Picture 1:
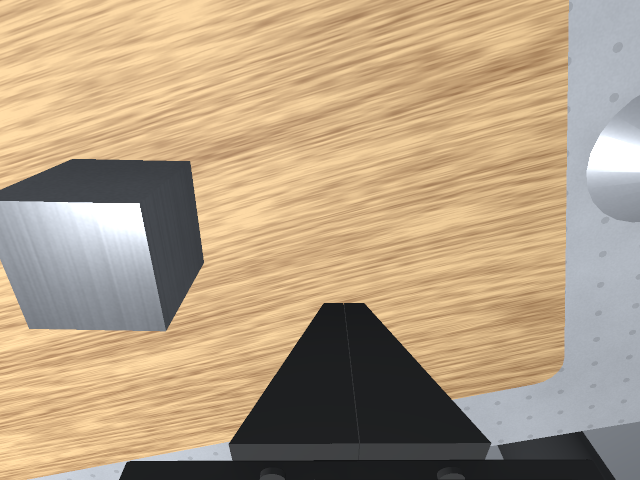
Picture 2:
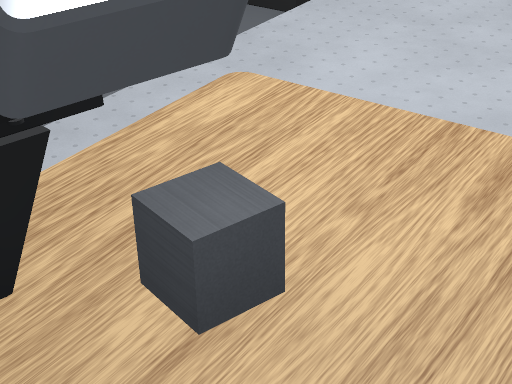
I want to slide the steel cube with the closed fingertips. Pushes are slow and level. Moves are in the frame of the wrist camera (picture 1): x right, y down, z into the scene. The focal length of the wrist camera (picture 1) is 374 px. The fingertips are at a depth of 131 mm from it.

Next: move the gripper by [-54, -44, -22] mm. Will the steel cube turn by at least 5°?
Yes

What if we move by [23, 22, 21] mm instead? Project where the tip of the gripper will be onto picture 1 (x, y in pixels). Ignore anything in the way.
[396, 354]

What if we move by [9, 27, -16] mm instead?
[374, 407]

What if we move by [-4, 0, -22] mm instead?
[333, 324]
